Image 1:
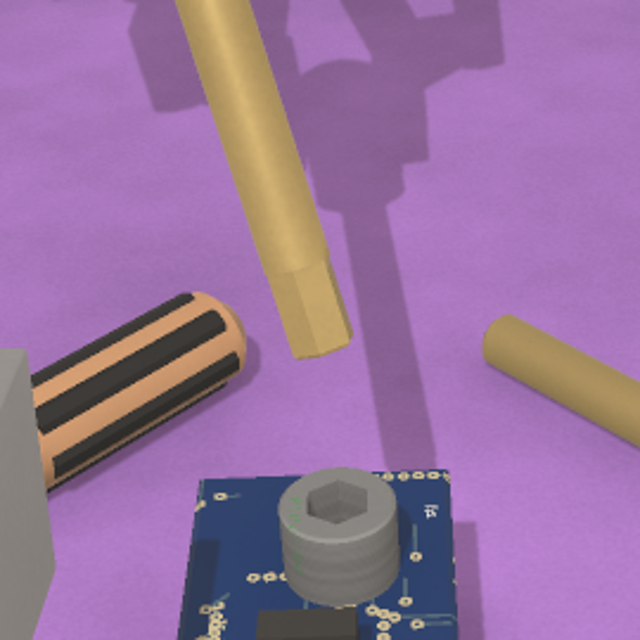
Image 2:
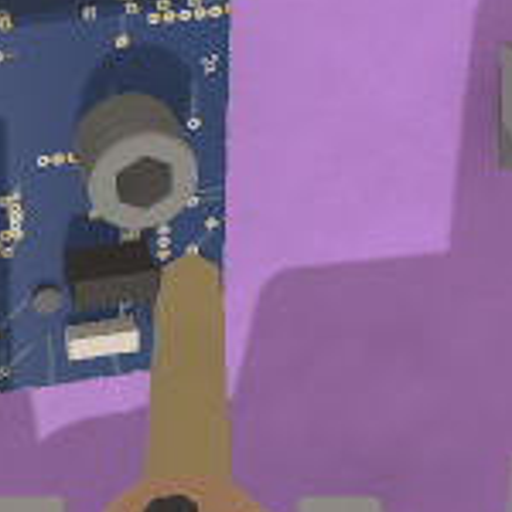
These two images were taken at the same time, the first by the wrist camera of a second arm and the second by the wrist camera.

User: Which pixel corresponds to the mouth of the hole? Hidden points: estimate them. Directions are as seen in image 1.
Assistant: (337, 501)
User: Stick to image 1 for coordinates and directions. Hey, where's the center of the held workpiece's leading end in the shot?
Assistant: (325, 349)
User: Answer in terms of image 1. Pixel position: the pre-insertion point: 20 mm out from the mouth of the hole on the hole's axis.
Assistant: (326, 360)
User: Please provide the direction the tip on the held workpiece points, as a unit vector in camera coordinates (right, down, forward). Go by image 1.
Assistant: [0.29, 0.94, 0.19]
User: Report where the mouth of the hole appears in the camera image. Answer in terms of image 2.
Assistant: (144, 183)
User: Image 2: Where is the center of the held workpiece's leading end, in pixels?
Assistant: (190, 281)
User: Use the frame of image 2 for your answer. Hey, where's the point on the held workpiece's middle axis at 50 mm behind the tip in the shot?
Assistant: (187, 423)
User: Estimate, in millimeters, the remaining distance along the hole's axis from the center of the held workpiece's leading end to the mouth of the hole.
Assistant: 22 mm
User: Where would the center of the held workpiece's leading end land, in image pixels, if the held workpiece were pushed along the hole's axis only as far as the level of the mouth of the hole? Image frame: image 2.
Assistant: (144, 183)
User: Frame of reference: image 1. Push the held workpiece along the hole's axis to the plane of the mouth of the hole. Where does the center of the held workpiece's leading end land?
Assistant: (337, 501)
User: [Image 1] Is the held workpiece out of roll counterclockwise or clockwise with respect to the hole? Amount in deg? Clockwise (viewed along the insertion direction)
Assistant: clockwise, 2°
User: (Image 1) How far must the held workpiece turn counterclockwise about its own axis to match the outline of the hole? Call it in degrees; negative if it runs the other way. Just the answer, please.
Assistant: 2
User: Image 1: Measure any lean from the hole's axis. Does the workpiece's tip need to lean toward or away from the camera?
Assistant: It needs to lean away from the camera.
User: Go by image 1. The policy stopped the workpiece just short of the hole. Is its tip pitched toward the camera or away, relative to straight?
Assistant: Its tip is pitched toward the camera.
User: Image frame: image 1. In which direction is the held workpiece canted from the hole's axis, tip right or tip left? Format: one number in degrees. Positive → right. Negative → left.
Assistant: 13
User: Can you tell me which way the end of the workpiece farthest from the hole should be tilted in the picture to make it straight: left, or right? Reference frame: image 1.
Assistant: Right
